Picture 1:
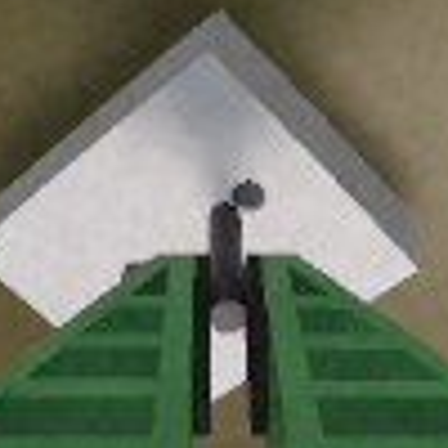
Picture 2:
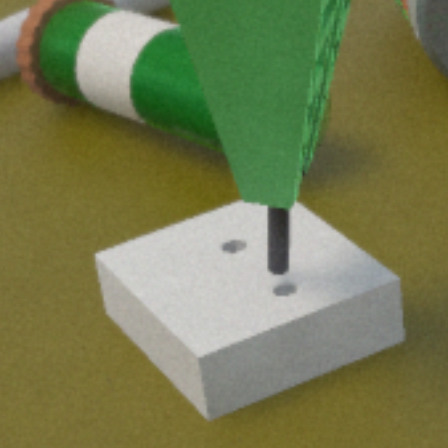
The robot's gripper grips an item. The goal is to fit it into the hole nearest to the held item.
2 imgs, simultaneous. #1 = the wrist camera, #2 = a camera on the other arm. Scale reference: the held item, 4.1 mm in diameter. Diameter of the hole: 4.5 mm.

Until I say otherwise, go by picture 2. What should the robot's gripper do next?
Tilt the item's tail end 7° to the left and 8° further from the camera, pivoting on its tip. Move the item 1 mm to the right and 3 mm nearer to the camera. Then push it straight in.
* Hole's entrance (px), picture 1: (248, 195)
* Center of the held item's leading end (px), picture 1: (225, 216)
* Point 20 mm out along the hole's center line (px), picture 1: (236, 283)
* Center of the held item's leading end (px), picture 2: (278, 267)
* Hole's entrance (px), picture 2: (284, 288)
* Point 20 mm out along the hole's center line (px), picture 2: (272, 194)
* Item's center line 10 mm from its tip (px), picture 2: (278, 224)
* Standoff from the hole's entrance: 3 mm
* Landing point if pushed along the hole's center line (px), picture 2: (279, 280)
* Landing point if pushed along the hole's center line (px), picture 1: (226, 205)
